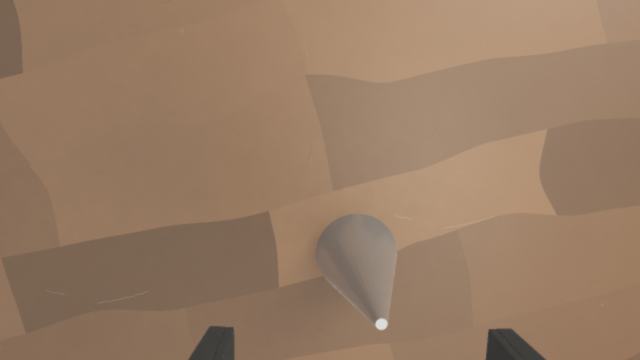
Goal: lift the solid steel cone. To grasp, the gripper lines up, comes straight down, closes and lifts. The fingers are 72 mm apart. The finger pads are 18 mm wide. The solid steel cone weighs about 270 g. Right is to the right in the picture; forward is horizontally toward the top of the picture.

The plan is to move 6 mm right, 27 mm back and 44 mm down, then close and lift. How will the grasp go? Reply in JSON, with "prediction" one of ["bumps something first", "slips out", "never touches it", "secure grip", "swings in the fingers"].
{"prediction": "never touches it"}
